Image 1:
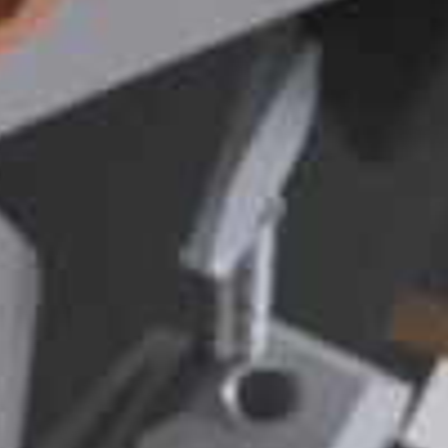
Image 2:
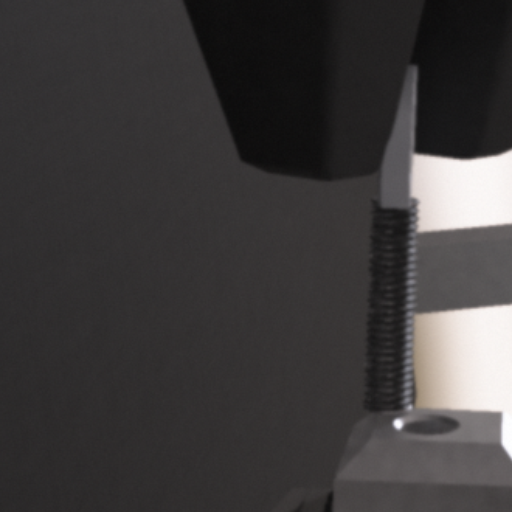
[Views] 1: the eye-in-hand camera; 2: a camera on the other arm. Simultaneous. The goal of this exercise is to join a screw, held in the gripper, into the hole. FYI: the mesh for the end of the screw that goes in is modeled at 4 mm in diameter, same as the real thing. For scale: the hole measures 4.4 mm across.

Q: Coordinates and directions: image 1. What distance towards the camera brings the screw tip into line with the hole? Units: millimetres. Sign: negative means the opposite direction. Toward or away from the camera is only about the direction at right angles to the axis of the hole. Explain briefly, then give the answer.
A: Image 1: tip at (237, 340), hole at (264, 391)
Image 2: tip at (387, 408), hole at (427, 424)
Let g be the gap along the axis, d the offset away from image 1's camera, and s the offset to the right in image 1
s ≈ -2.1 mm
In image 1 it looks 3.3 mm out along the axis: 0.46 g + 0.89 d + 0.02 s = 3.3
In image 2 it looks 1.2 mm out along the axis: 0.95 g + 0.29 d + 0.11 s = 1.2
Solving: g = 0.4 mm, d = 3.5 mm
=> 3.5
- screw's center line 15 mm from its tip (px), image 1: (246, 220)
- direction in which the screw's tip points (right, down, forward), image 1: [-0.01, 0.32, 0.95]
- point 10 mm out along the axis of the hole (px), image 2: (432, 299)
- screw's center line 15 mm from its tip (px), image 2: (394, 224)
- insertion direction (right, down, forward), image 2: [-0.05, 0.99, 0.10]
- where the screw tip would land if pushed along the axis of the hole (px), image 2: (387, 413)
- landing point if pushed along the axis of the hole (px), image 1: (237, 343)
